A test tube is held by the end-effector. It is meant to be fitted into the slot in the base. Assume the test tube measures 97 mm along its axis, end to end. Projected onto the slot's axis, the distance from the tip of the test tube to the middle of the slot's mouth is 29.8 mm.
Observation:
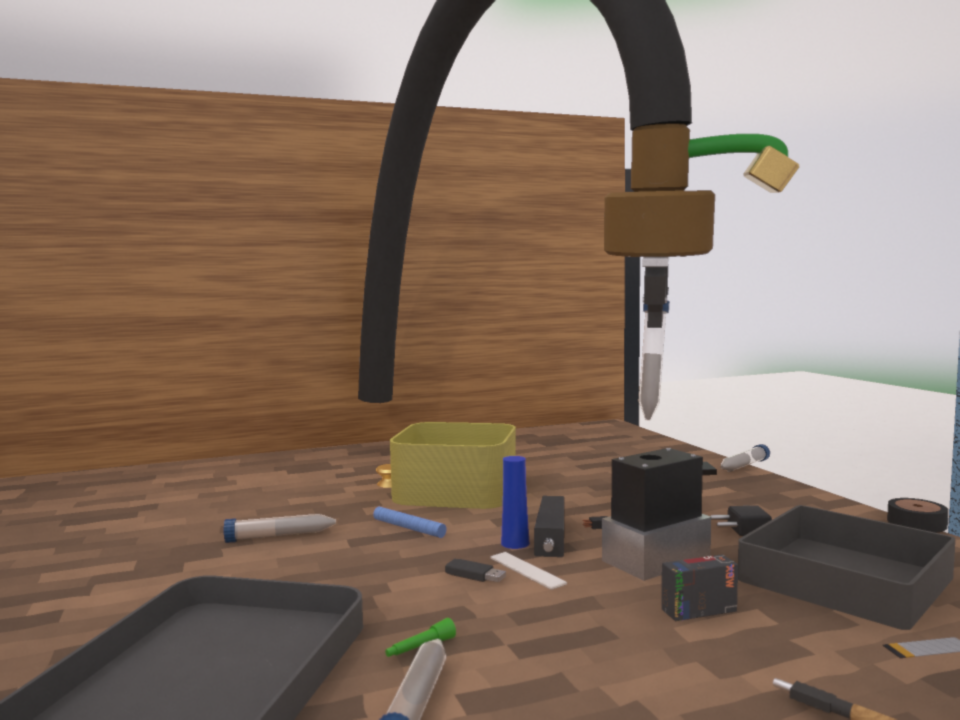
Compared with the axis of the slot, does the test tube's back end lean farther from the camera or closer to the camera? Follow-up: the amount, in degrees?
12° farther
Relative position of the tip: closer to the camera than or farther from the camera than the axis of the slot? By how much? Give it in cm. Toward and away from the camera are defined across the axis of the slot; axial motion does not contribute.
Can't tell exactly from this view: somewhere between 0.90 cm closer and 0.50 cm farther. A closer look or another angle would help.
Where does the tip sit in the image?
[647, 420]
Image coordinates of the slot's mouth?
[650, 457]
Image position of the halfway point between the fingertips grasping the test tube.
[655, 324]
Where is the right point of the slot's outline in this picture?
[661, 457]
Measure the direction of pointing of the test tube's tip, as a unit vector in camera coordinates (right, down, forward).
[-0.09, 0.99, -0.07]
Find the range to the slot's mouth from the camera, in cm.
60.0 cm
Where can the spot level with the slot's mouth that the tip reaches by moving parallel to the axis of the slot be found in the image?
[647, 457]
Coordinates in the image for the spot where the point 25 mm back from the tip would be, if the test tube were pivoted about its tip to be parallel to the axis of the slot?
[648, 389]
